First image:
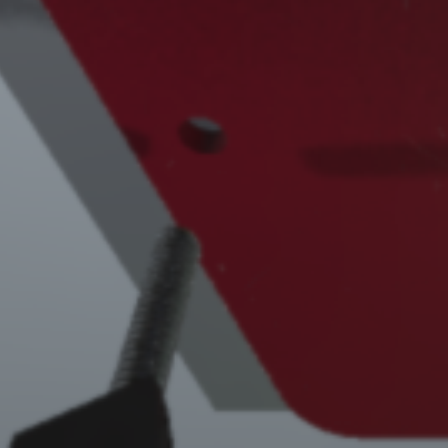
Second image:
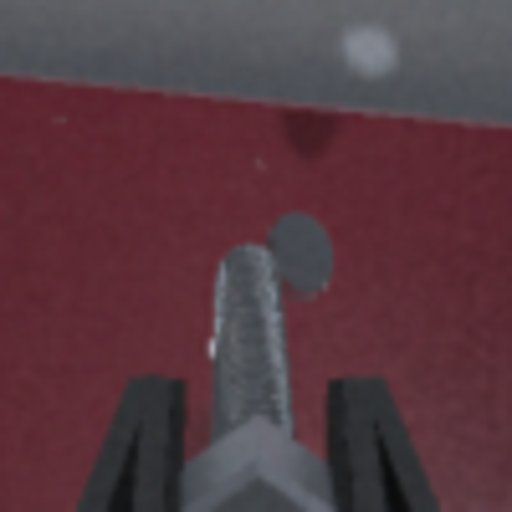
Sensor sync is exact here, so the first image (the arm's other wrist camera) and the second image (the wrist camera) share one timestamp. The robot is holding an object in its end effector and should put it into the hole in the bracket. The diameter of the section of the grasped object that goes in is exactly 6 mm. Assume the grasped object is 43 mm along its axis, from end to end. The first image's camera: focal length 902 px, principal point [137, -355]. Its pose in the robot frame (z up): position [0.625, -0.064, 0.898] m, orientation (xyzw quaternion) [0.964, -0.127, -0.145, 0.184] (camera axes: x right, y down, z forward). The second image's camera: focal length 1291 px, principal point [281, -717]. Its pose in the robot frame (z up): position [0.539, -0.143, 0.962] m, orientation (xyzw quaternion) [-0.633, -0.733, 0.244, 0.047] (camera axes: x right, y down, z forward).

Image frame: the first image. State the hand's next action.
Swing the object's back end 3.8° to the right and 16.8° further from the camera, pivoting on its tip. Shift the object 1.6 mm nearer to the camera. Then slide it straight in.
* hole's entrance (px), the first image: [202, 136]
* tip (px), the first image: [179, 245]
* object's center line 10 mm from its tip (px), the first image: [161, 307]
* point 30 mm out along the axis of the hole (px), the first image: [158, 367]
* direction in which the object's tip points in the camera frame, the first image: [0.26, -0.10, 0.96]
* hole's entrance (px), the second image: [297, 256]
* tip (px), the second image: [248, 281]
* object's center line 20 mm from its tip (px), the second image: [251, 388]
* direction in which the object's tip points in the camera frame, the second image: [-0.04, 0.32, 0.95]
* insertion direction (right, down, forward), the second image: [0.24, 0.42, 0.88]
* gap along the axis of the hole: 15.0 mm
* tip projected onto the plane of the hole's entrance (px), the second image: [287, 242]
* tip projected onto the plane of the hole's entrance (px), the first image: [199, 143]
